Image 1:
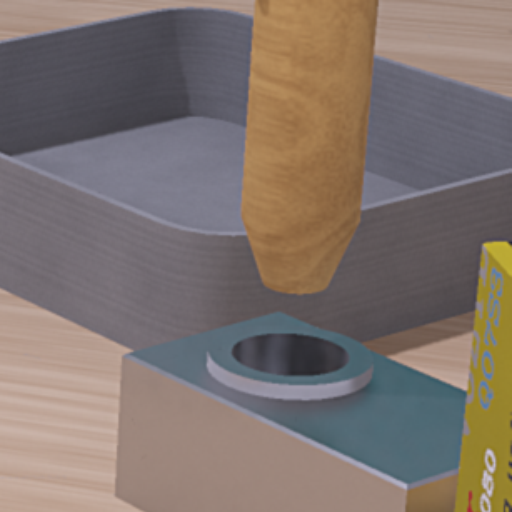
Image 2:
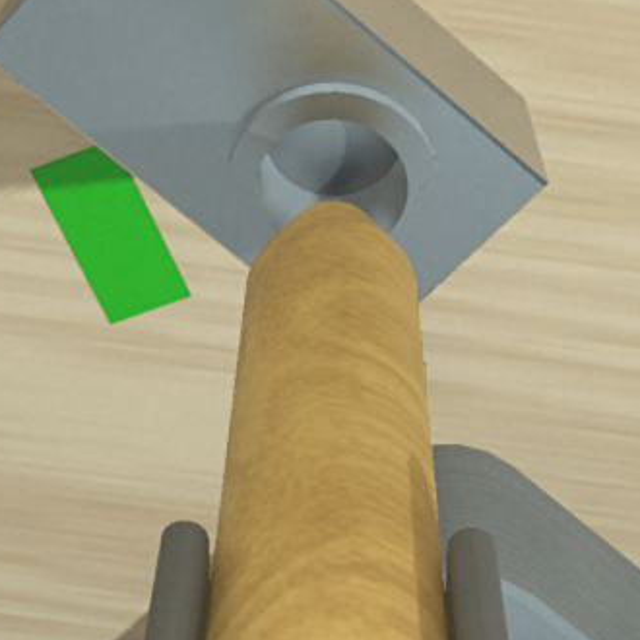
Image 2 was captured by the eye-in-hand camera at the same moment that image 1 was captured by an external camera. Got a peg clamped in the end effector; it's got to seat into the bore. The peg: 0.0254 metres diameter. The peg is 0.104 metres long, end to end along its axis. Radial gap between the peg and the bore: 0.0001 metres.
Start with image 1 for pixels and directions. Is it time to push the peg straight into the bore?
Yes. It's lined up and straight, so guide it straight in.
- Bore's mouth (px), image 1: (290, 354)
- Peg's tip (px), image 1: (295, 282)
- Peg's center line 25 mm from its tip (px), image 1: (303, 173)
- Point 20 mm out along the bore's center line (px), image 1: (296, 269)
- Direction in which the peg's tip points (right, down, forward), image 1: [0.02, 0.91, 0.41]
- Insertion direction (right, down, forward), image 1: [0.02, 0.91, 0.41]
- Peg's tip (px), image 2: (332, 240)
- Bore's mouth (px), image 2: (332, 188)
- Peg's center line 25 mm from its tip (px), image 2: (330, 331)
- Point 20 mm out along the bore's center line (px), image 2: (331, 250)
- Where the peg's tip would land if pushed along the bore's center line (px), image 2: (333, 188)
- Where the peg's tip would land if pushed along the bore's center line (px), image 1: (289, 354)
